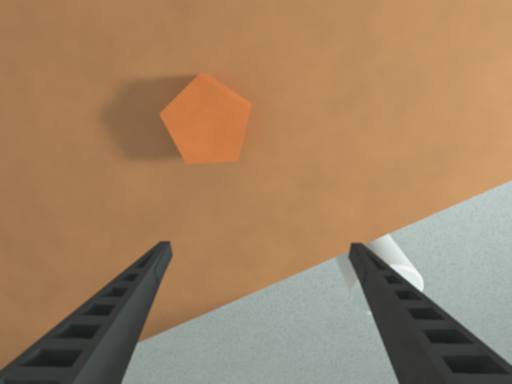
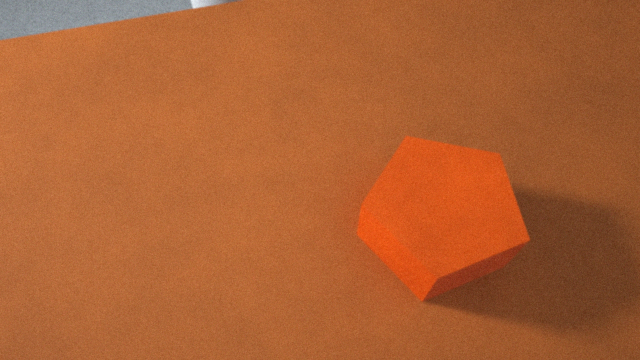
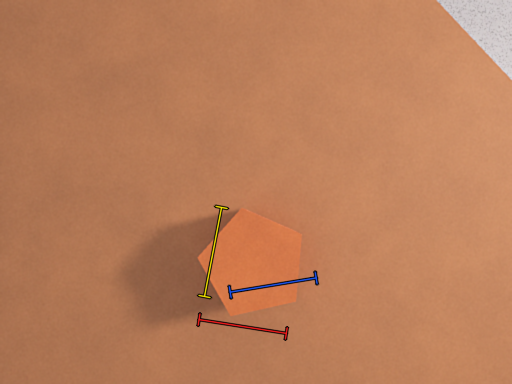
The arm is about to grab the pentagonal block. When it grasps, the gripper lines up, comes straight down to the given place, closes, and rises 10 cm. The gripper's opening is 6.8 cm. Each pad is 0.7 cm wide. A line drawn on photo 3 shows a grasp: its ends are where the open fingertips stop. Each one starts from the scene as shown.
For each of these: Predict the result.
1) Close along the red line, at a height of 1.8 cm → The fingers miss it, and close on air.
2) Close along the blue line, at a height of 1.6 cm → A finger hits the pentagonal block on the way in.
